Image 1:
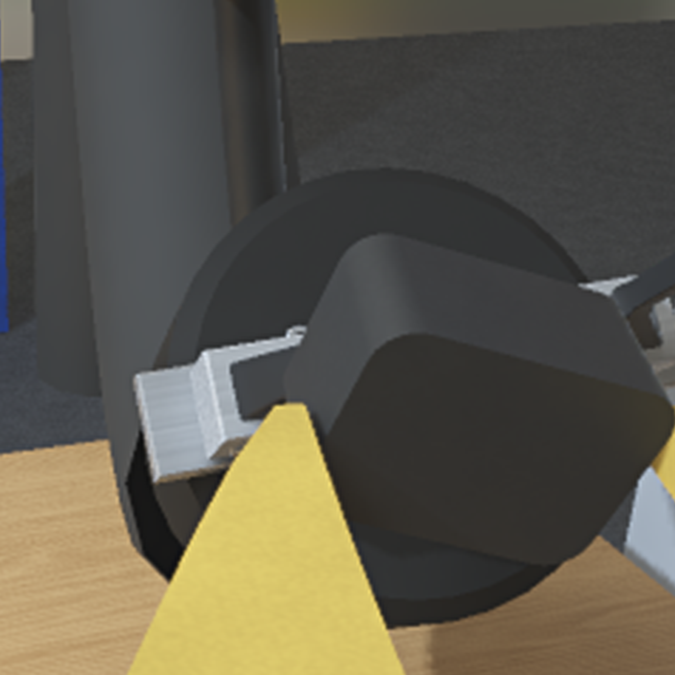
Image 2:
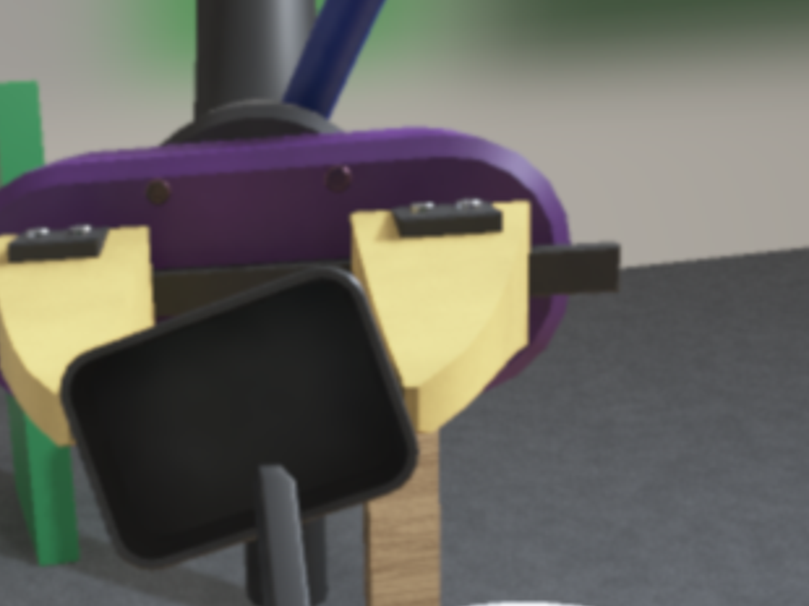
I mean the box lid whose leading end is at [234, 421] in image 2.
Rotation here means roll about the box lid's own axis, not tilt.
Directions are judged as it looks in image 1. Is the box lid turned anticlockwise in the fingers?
No

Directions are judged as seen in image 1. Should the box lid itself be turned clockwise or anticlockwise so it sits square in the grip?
Anticlockwise

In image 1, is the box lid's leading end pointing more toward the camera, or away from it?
Away
